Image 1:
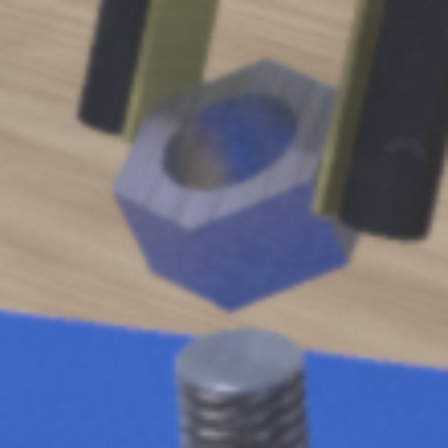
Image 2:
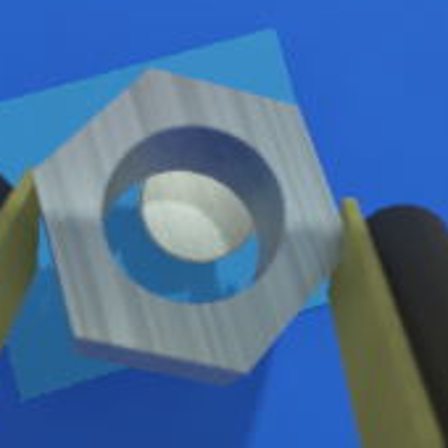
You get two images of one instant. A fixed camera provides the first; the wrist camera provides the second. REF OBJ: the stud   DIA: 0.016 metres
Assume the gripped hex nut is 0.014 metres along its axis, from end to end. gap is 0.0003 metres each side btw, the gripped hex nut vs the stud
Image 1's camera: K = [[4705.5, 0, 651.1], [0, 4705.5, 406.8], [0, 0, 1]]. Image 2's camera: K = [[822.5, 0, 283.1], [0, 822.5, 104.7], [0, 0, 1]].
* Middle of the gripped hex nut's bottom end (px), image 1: [268, 227]
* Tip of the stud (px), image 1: [239, 356]
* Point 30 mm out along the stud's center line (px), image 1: [224, 129]
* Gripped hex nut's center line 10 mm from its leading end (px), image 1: [239, 164]
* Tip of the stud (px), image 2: [201, 201]
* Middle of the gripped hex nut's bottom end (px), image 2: [180, 246]
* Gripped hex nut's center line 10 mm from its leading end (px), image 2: [191, 221]
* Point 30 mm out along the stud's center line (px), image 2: [209, 220]
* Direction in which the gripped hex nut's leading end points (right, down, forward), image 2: [-0.21, 0.39, 0.89]
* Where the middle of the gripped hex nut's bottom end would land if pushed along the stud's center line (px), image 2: [180, 232]
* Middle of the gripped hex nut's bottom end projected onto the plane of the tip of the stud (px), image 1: [275, 349]

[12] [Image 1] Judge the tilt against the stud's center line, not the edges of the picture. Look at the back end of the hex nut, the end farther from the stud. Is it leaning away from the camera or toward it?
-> Toward it

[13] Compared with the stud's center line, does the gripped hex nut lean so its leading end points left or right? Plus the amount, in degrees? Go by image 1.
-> Right, 16.9°

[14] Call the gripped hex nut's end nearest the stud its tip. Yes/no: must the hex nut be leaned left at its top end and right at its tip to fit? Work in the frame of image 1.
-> no

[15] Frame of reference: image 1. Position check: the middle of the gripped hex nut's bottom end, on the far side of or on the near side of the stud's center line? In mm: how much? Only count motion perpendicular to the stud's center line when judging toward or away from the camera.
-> Far side, 1.4 mm

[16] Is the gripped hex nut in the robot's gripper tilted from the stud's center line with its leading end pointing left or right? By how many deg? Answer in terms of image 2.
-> Left, 5.7°

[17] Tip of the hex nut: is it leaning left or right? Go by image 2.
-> Left.

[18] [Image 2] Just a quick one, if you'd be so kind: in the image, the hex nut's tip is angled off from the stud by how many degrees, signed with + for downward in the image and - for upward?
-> +19.8°

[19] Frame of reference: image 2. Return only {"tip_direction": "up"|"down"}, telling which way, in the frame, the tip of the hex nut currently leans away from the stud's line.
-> {"tip_direction": "down"}
